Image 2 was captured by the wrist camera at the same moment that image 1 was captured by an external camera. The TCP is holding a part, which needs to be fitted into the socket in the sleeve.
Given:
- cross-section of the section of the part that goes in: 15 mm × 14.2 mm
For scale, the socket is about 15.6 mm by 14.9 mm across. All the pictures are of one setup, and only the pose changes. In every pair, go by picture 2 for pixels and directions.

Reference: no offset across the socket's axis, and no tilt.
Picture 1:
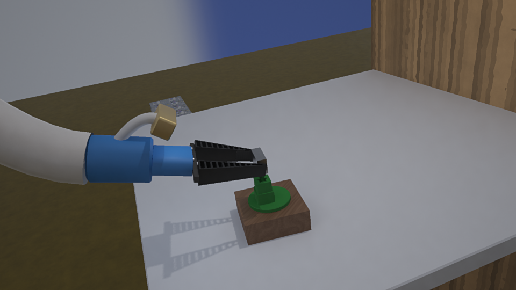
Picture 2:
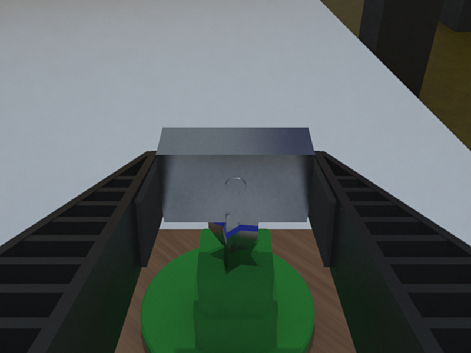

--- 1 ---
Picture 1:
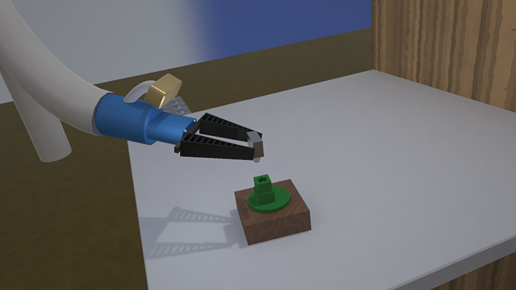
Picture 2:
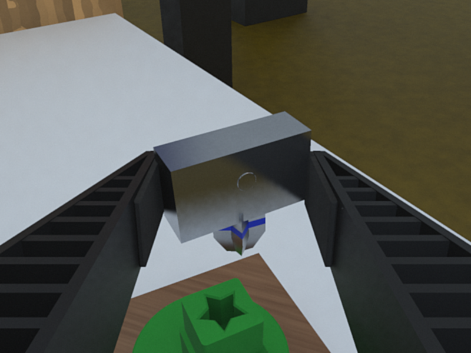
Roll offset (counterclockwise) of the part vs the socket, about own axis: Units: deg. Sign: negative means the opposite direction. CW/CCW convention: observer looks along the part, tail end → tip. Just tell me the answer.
1.1

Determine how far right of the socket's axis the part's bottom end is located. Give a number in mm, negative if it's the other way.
6.2

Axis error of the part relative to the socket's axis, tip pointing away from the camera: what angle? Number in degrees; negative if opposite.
-2.2

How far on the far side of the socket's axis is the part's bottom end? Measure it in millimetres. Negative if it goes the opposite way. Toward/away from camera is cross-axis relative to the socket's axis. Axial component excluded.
-2.3

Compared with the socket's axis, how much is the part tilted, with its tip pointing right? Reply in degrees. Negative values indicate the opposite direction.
1.9
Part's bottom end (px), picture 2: [239, 246]
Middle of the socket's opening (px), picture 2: [221, 309]
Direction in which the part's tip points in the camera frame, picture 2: [0.05, 0.83, 0.55]
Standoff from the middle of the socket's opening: 31.7 mm

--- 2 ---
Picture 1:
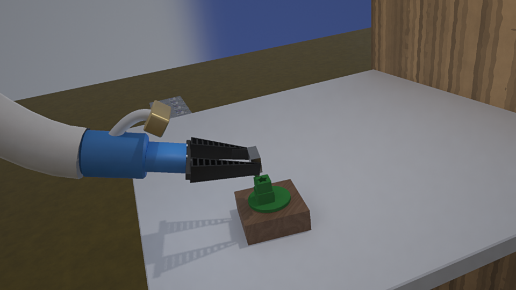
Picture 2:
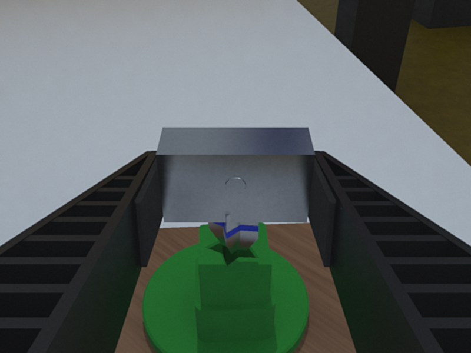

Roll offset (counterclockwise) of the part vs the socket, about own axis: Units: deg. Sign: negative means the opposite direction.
-3.0

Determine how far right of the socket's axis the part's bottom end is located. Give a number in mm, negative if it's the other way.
0.5

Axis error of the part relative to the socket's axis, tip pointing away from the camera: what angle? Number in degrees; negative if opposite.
0.0

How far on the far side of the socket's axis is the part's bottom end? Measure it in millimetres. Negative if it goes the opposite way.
-6.5

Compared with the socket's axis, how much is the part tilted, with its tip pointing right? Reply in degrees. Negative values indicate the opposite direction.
0.0
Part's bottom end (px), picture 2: [235, 244]
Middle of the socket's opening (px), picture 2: [233, 246]
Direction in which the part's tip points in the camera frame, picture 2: [0.00, 0.80, 0.60]
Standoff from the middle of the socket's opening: 7.2 mm

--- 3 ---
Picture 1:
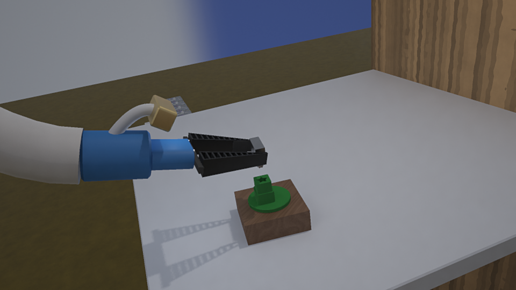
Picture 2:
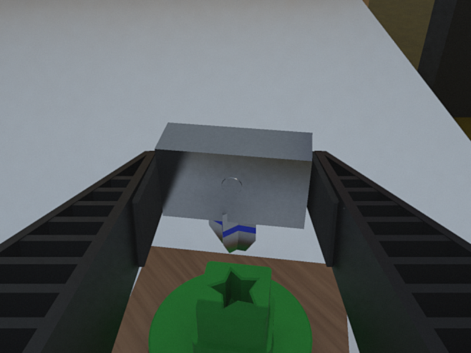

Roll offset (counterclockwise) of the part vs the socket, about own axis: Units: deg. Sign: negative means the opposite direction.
0.0

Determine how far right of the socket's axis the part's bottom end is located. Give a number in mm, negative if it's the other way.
0.1

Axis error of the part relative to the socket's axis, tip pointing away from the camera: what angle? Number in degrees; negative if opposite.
0.1

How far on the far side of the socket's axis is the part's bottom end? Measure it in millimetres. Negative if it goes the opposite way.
-0.1

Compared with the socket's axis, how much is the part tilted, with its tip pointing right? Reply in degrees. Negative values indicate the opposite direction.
0.0
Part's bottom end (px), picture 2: [235, 244]
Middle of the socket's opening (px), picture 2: [235, 288]
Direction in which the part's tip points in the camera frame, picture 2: [0.00, 0.80, 0.60]
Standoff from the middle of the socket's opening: 20.0 mm

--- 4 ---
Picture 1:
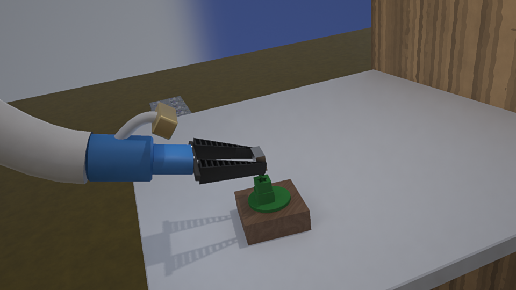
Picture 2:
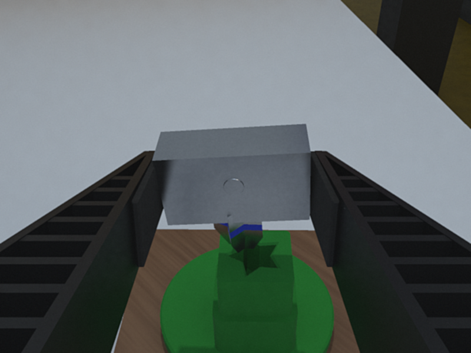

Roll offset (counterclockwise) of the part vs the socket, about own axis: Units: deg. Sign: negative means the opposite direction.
-0.4

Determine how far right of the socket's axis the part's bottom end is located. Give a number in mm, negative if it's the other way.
-3.8

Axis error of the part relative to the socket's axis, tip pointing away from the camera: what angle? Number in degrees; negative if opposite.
1.2

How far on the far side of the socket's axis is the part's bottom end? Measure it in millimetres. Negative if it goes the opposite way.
0.7

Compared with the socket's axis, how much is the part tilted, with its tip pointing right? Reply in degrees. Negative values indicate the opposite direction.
3.9
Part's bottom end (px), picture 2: [242, 243]
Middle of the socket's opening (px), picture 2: [255, 254]
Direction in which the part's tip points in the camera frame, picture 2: [0.09, 0.79, 0.61]
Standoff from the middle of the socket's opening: 4.0 mm
